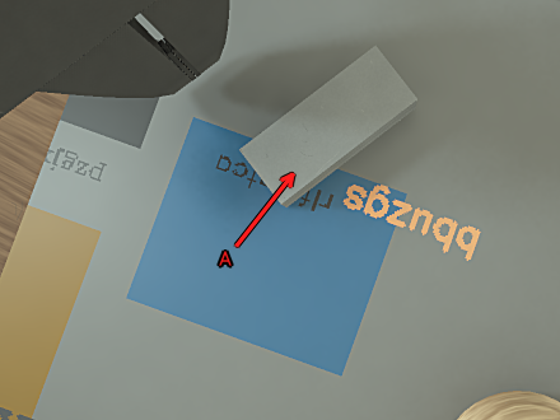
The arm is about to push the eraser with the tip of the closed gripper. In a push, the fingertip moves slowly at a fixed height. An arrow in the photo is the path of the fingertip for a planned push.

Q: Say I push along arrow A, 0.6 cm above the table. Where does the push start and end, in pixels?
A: From [236, 245] to [292, 174]

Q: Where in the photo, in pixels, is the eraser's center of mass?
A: [329, 128]

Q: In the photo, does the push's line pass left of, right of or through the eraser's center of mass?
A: Through it

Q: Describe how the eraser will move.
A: It slides along with almost no turn.
